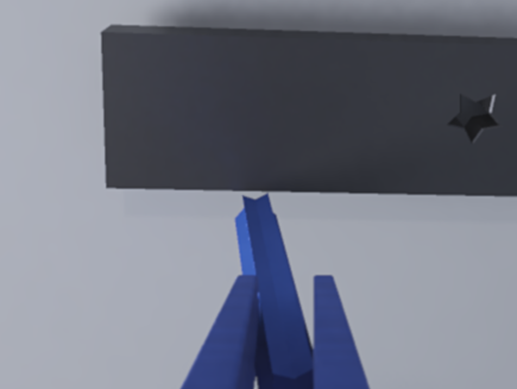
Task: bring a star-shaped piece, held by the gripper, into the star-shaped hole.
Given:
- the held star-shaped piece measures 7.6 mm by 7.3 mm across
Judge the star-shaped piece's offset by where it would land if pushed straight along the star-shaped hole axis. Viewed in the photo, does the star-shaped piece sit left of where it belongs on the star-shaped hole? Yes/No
Yes
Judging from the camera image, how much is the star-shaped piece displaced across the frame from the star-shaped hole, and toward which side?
43 mm toward the left
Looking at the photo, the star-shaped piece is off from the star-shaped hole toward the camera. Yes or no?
No
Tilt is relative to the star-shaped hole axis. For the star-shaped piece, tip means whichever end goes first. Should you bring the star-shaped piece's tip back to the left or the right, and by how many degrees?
The right, 7.8°
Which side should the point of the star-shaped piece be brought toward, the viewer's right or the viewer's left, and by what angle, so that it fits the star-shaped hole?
The viewer's right, 7.8°
